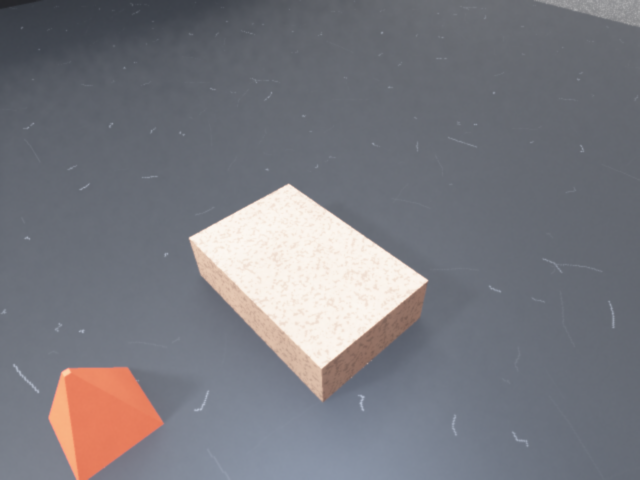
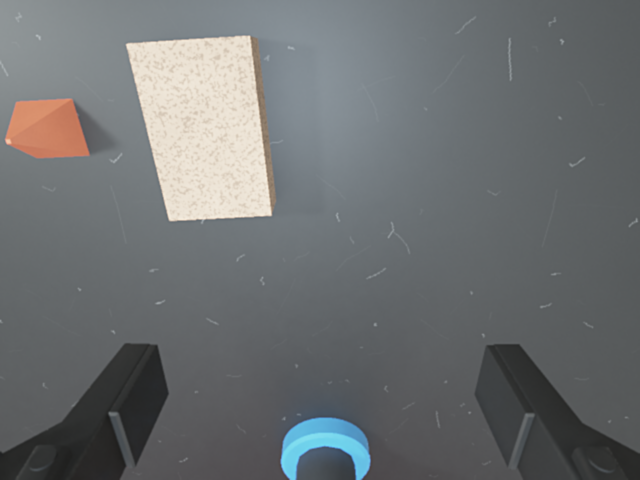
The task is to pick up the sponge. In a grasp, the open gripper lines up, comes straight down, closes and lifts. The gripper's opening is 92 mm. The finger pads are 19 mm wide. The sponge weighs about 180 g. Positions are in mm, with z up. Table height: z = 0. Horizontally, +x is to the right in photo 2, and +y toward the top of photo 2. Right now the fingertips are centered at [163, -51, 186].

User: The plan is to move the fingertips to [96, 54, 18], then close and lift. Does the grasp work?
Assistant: No

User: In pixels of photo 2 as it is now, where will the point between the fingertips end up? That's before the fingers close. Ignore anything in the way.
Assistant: [204, 13]

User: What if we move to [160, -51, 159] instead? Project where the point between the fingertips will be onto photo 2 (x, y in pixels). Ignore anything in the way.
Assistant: [310, 314]

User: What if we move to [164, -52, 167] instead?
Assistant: [323, 331]

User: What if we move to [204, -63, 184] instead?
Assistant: [453, 396]

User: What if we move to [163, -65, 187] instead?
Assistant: [321, 405]
